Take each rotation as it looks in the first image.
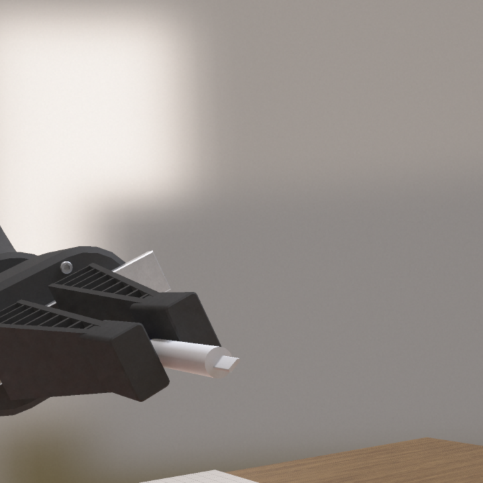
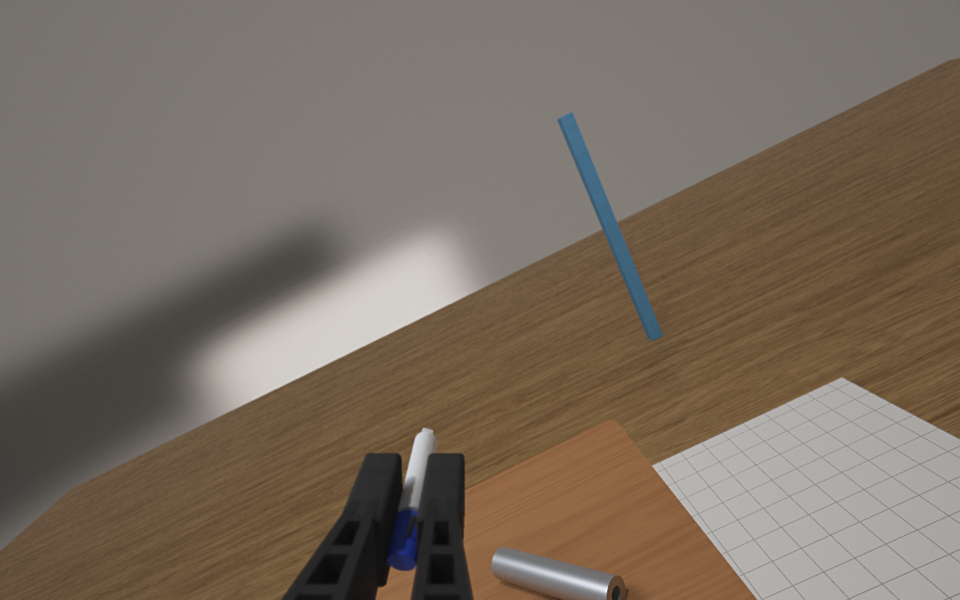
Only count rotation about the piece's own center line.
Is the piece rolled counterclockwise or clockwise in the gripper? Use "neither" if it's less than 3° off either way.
Counterclockwise

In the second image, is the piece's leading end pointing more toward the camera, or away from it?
Away
